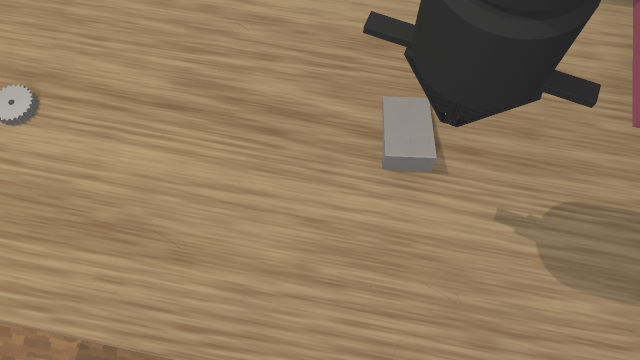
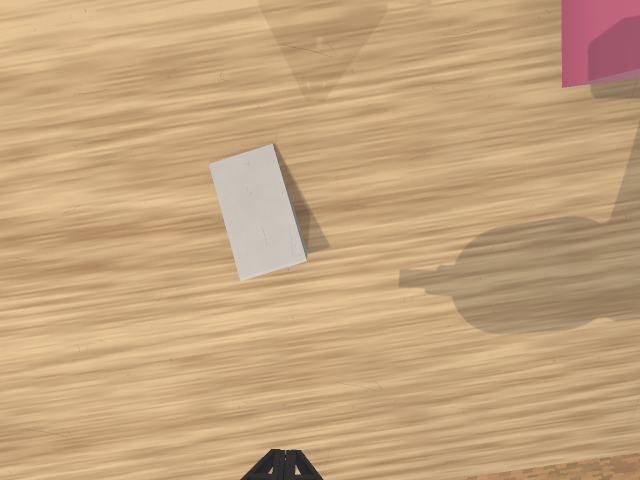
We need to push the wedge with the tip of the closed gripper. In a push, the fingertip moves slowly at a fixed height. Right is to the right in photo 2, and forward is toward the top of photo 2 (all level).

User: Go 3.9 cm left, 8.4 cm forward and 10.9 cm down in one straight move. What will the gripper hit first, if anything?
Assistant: Nothing
